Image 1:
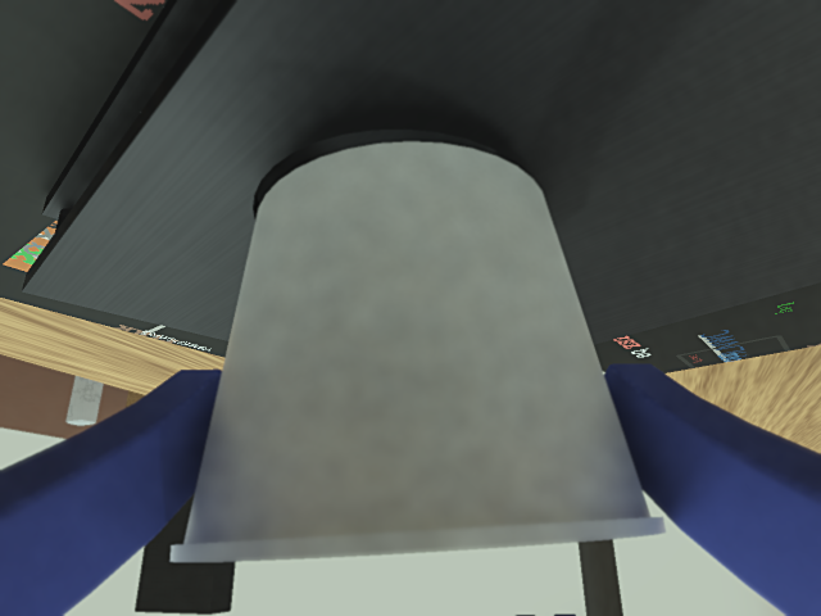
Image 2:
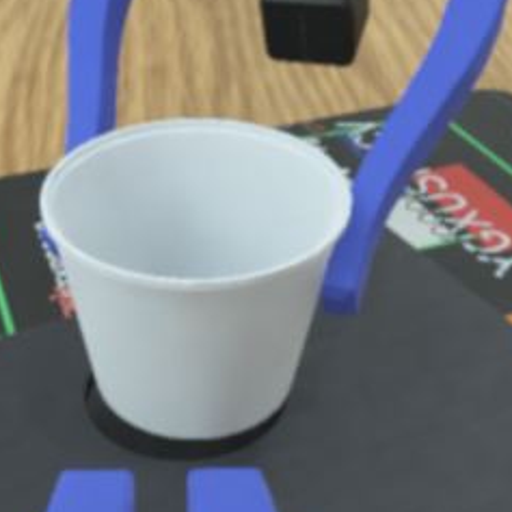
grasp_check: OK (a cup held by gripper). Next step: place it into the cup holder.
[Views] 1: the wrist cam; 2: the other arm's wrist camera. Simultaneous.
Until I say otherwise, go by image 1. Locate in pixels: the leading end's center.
(403,232)
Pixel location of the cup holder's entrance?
(398,225)
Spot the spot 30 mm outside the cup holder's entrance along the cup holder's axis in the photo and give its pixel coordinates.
(398,368)
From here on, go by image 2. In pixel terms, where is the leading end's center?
(194,368)
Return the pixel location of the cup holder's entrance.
(185,388)
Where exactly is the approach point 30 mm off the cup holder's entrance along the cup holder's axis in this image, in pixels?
(182,299)
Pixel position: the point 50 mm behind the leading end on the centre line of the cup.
(194,211)
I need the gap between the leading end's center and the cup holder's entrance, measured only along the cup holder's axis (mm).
4 mm
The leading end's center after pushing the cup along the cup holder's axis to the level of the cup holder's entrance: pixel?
(194,380)
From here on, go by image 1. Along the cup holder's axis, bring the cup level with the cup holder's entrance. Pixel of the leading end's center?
(403,213)
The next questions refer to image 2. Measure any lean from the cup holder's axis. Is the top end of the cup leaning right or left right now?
Right
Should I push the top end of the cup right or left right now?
Left
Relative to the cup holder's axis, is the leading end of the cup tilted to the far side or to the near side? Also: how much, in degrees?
far side, 2.3°
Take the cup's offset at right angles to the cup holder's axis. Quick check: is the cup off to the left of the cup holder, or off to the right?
It's off to the right.
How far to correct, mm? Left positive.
2 mm
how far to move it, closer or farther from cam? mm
closer, 4 mm
